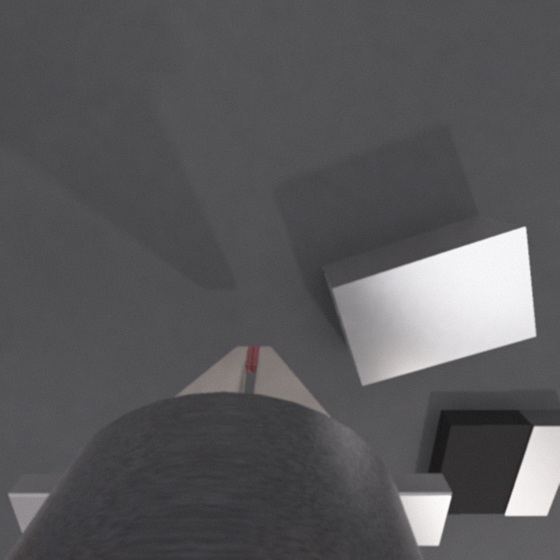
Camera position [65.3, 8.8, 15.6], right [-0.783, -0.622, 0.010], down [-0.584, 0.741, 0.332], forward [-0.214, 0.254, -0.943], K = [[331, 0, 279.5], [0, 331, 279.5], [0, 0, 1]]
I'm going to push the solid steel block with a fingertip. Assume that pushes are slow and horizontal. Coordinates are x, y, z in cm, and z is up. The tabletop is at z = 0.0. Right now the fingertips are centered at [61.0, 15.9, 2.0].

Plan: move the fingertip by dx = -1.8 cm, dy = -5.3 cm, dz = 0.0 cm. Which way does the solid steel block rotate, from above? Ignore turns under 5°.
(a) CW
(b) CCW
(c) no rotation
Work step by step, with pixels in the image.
The push goes from [254, 349] to [359, 289].
In the image, it goes mostly right.
The center of mass is at [421, 298]. Projected to the push's height, it's at [426, 303].
The push's line passes above the center of mass.
Pushing right, above the center of mass, turns it clockwise.
Answer: a

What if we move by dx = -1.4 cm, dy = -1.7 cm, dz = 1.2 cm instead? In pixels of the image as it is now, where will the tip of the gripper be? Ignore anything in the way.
[301, 353]

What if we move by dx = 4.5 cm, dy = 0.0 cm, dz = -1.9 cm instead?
[182, 279]

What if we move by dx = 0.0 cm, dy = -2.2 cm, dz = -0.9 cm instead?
[282, 308]
